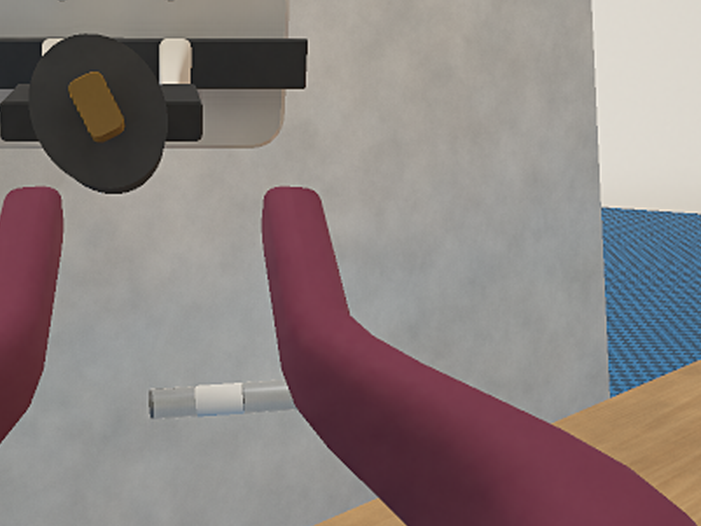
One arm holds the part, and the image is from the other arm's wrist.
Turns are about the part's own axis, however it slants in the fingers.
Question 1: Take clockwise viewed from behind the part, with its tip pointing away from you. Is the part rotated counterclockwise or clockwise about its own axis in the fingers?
Clockwise
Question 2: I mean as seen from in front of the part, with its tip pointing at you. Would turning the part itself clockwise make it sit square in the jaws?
Yes
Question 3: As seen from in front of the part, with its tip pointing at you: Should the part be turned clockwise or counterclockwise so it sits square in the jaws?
Clockwise
